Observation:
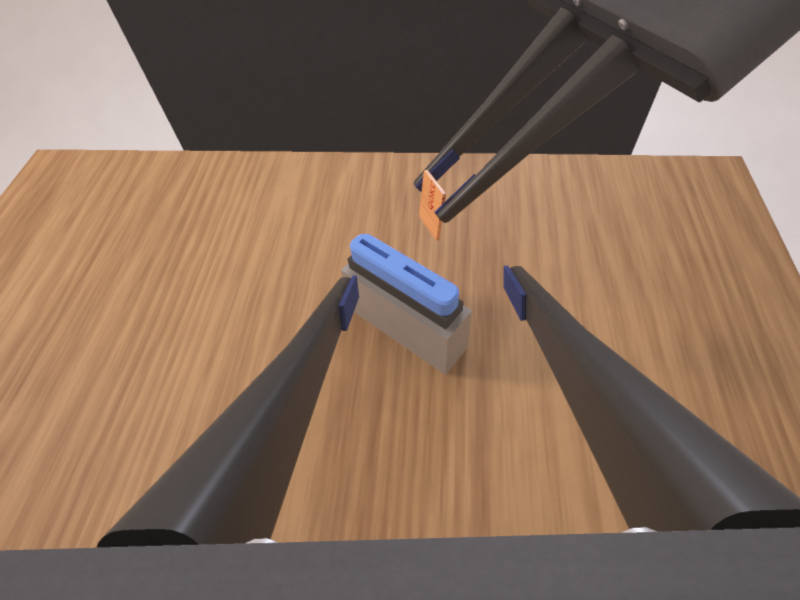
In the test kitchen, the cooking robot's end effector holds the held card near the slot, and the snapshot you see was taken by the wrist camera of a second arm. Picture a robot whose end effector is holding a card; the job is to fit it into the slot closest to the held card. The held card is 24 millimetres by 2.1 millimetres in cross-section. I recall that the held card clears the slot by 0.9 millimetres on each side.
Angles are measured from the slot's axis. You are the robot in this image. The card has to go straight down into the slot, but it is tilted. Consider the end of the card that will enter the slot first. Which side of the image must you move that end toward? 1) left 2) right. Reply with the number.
2

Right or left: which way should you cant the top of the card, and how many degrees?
Left, 6.1 degrees

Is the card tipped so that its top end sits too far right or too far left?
right

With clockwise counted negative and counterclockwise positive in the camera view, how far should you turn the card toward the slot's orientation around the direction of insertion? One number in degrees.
+28.4°

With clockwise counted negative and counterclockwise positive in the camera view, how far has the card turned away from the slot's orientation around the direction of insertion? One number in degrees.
-28.4°

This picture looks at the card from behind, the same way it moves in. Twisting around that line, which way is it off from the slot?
Clockwise.

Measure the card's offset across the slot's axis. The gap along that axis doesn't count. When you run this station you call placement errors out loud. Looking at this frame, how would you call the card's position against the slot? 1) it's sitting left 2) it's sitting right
2

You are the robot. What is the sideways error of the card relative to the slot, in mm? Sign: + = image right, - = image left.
+6.5 mm

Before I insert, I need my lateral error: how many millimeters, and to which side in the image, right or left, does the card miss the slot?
6.5 mm, right

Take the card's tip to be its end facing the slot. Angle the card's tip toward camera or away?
away

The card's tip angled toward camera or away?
toward

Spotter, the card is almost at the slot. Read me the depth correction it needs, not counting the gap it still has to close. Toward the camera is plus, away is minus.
-3.7 mm

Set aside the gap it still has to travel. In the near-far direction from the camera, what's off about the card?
It's too near the camera.
